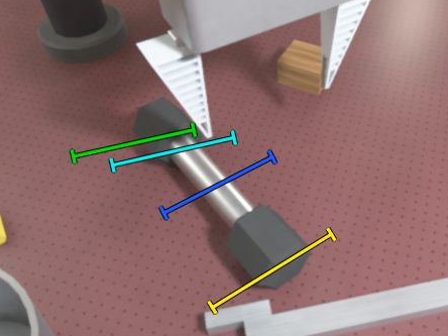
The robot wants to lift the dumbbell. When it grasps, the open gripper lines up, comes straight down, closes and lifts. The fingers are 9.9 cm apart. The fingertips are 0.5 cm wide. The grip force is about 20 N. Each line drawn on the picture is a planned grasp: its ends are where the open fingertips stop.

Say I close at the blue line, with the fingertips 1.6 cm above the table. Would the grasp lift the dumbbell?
Yes
